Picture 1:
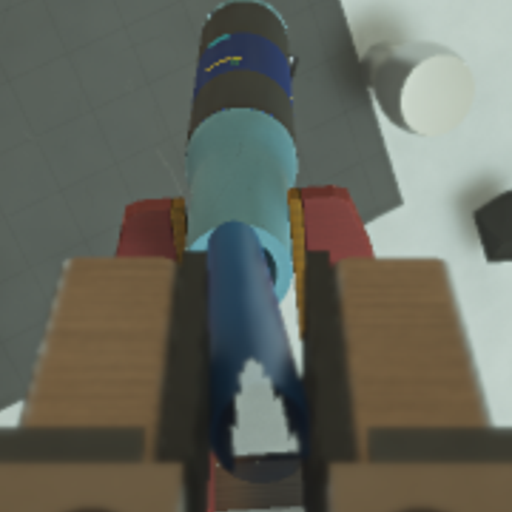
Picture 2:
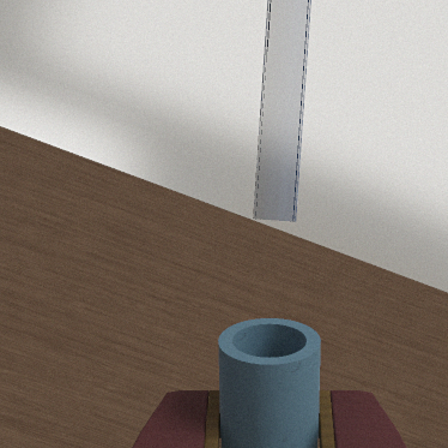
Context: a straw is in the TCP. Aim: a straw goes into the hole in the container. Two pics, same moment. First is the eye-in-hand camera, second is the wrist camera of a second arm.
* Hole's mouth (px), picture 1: x=237, y=273
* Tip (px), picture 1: x=234, y=247
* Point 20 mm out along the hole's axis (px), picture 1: x=235, y=341
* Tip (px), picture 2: x=274, y=220
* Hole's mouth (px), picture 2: x=269, y=340
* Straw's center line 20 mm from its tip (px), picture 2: x=282, y=102
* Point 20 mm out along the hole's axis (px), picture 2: x=269, y=224
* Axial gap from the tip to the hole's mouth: 16 mm
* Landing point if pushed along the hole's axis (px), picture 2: x=274, y=307
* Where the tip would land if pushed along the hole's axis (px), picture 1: x=235, y=197
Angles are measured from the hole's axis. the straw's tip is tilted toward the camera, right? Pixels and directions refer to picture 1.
no
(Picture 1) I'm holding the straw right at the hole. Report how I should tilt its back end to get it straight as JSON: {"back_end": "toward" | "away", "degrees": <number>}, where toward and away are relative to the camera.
{"back_end": "away", "degrees": 17.8}
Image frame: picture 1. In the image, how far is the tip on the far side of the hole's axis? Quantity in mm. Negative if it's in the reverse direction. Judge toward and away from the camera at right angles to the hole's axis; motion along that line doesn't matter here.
-13
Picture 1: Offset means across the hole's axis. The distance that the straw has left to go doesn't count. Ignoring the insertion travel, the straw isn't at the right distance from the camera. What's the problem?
It's too close to the camera.
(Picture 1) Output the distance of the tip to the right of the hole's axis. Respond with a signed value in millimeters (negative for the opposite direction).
-1
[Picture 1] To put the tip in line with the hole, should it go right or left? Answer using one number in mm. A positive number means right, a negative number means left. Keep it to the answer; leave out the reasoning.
1
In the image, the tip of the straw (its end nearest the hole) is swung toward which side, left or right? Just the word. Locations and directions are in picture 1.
left
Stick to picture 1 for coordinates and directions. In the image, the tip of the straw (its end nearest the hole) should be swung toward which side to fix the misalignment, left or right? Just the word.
right
